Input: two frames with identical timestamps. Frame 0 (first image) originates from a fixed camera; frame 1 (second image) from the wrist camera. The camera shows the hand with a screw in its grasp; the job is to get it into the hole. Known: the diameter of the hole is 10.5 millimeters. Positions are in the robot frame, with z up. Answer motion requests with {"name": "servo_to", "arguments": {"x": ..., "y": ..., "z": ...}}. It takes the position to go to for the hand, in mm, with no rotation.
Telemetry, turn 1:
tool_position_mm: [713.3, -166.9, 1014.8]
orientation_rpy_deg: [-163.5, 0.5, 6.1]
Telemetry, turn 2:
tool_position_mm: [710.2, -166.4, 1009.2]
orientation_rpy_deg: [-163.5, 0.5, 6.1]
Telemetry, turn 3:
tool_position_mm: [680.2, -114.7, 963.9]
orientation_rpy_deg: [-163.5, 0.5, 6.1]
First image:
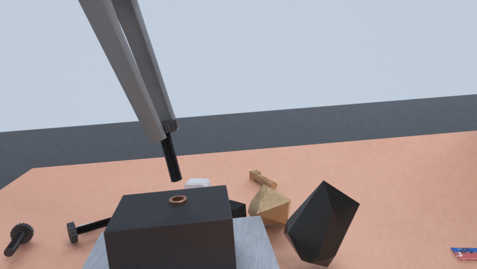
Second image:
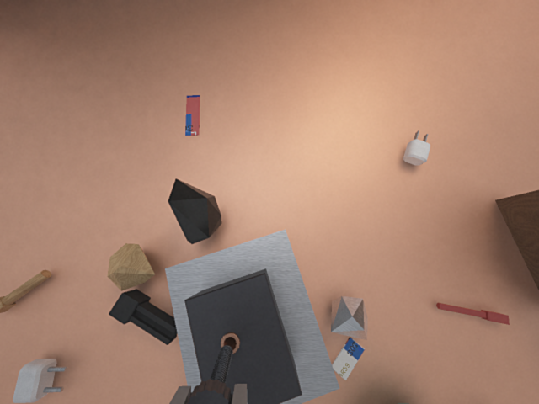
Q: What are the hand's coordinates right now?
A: [680.2, -114.7, 963.9]
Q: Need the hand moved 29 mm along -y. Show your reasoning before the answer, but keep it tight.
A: Now at [680.2, -114.7, 963.9]
Move by [0.0, -29.0, 0.0]
x: 680.2 + 0.0 = 680.2
y: -114.7 - 29.0 = -143.7
z: 963.9 + 0.0 = 963.9
=> {"name": "servo_to", "arguments": {"x": 680.2, "y": -143.7, "z": 963.9}}
